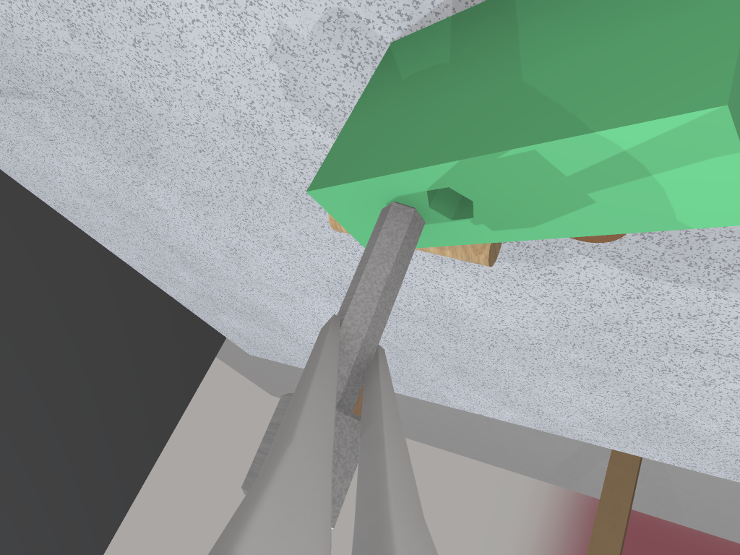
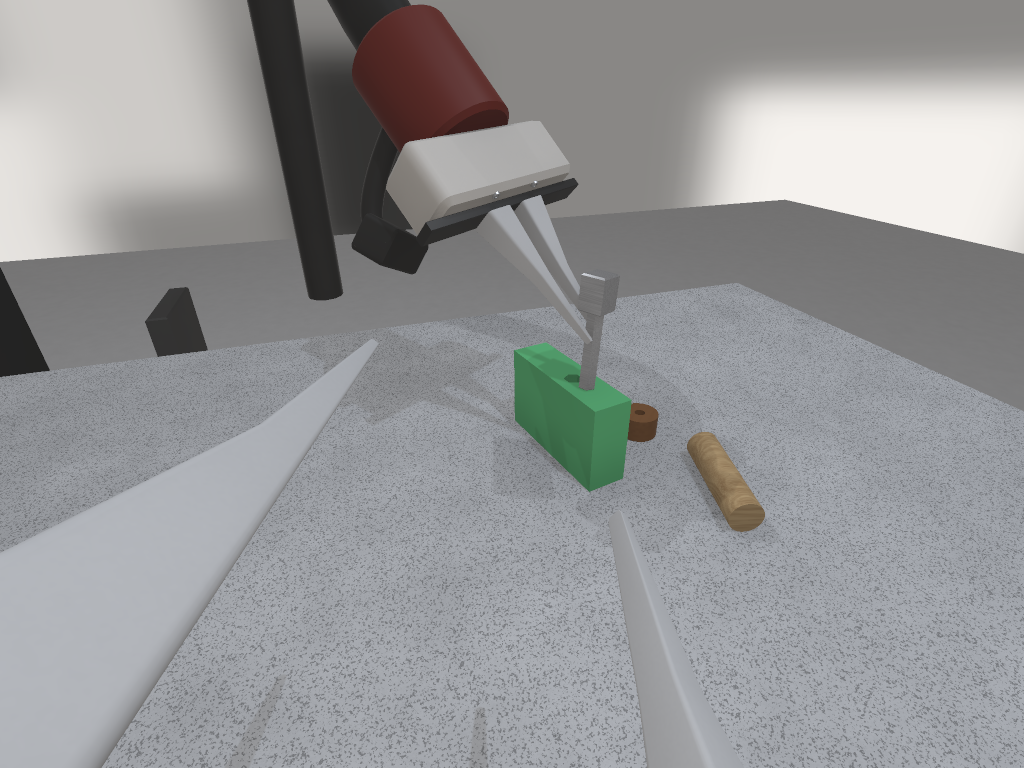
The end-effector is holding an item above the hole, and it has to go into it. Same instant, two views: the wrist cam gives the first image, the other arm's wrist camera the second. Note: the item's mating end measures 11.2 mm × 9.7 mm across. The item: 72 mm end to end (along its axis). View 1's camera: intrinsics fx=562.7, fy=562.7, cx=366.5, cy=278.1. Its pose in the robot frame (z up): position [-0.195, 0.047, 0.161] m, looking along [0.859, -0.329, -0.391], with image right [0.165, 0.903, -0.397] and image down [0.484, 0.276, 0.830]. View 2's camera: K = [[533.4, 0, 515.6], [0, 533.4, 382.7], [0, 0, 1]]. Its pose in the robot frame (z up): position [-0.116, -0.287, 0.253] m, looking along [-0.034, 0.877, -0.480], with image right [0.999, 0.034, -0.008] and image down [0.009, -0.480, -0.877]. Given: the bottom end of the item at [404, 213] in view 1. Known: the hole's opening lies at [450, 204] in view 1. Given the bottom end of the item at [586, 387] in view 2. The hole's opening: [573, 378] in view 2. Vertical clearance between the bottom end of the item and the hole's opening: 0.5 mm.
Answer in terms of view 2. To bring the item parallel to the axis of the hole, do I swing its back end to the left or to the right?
Left
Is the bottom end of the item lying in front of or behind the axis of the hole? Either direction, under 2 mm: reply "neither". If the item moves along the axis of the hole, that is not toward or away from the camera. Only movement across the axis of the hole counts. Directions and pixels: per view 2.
In front
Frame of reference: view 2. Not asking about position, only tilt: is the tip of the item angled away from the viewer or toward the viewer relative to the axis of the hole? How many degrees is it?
2 deg toward
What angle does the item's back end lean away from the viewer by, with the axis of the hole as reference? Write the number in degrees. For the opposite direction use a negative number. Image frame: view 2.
2
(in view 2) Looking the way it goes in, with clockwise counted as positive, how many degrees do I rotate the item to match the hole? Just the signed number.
+20
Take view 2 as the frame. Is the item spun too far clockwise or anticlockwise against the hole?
anticlockwise
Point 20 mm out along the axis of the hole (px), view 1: [418, 277]
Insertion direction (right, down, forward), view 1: [0.40, -0.83, 0.39]
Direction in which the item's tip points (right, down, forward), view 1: [0.36, -0.87, 0.35]
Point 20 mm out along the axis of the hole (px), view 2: [574, 350]
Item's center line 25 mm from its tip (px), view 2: [591, 350]
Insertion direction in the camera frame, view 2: [0.01, 0.88, 0.48]
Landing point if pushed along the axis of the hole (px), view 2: [586, 387]
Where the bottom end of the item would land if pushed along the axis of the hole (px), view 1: [405, 211]
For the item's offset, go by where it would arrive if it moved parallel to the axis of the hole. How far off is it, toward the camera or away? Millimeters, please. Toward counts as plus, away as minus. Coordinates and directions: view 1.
-11.0 mm
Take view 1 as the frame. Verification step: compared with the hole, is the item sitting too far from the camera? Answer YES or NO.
YES
